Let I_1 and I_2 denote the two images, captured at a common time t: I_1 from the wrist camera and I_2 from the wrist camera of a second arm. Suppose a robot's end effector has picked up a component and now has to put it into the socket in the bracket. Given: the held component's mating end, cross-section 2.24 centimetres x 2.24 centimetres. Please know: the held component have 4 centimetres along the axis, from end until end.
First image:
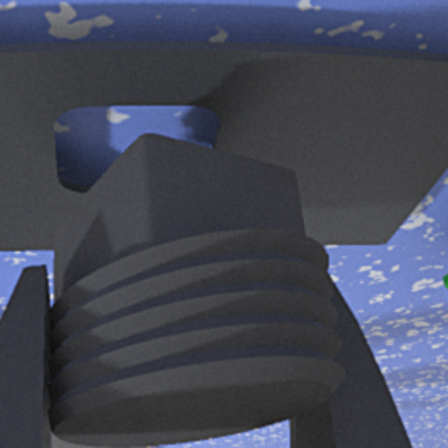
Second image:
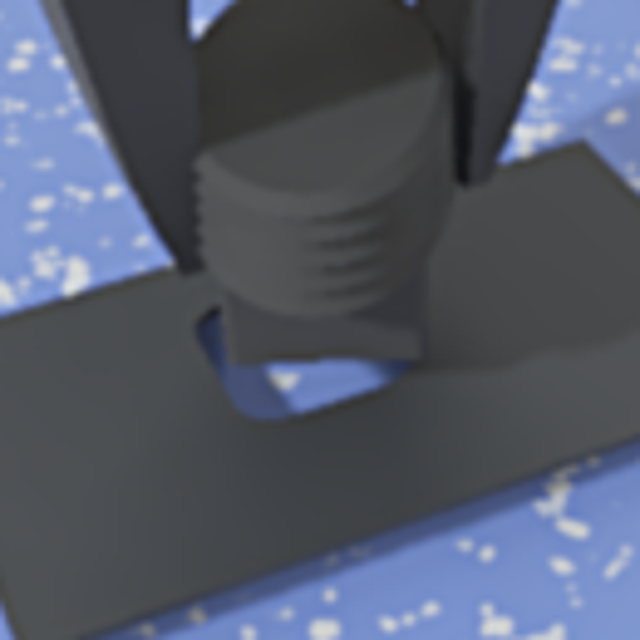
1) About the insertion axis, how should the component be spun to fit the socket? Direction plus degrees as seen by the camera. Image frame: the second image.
CCW 23.8°
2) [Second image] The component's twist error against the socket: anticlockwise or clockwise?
The twist error is clockwise.
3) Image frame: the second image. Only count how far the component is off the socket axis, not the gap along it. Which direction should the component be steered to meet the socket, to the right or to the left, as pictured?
It should be steered to the left.
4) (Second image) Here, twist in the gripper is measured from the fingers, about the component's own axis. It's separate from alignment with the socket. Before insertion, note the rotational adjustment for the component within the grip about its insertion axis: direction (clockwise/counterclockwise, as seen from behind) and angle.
Counterclockwise, 23.8°
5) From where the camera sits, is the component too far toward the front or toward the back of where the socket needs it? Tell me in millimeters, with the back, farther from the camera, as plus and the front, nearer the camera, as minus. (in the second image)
+1.5 mm
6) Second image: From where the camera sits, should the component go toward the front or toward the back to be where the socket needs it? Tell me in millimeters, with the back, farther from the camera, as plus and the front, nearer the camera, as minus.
-1.5 mm
